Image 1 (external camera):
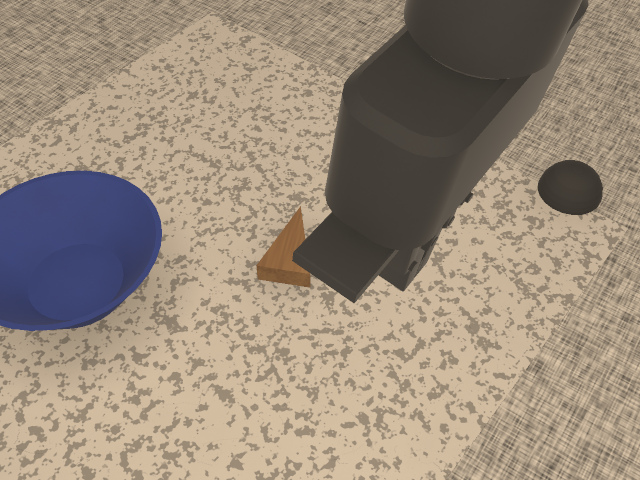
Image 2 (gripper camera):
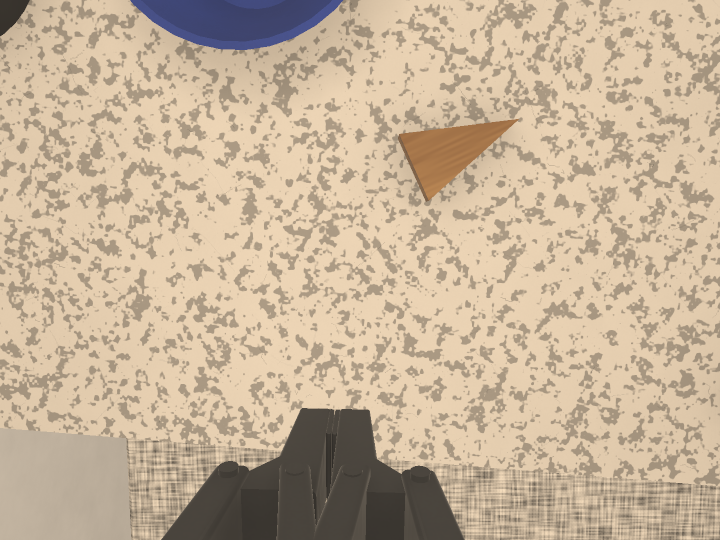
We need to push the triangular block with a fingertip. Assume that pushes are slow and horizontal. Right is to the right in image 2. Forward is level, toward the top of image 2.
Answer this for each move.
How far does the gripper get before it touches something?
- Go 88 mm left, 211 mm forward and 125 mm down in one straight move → About 171 mm
